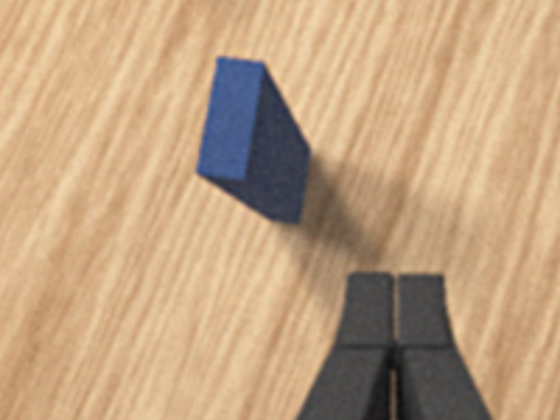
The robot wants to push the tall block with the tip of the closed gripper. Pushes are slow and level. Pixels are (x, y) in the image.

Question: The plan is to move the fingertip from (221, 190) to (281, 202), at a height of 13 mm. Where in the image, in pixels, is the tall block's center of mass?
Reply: (267, 158)

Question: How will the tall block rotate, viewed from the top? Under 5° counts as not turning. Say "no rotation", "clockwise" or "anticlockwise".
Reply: anticlockwise
